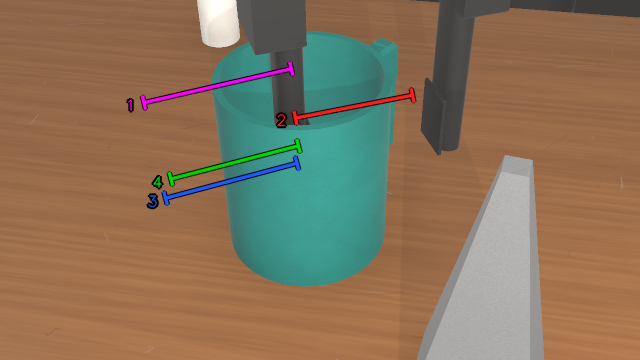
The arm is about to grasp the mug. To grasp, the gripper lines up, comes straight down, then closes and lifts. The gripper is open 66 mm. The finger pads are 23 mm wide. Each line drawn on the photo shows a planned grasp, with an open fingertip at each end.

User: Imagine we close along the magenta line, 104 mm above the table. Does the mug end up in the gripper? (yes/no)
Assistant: no
